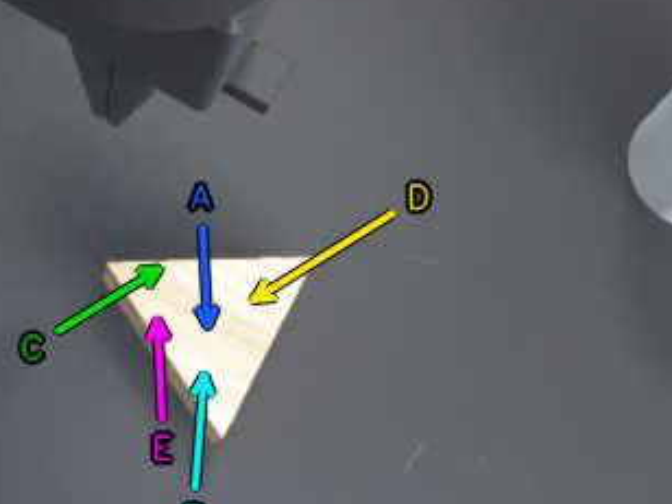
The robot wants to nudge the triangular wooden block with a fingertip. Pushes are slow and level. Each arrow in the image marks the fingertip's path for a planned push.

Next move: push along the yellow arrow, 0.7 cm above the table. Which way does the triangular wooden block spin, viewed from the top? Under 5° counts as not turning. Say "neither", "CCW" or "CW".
neither

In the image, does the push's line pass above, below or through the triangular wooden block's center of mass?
Through it

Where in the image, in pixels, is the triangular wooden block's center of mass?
(209, 325)

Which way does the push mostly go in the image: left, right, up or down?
left

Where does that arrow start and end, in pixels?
From (392, 213) to (254, 299)
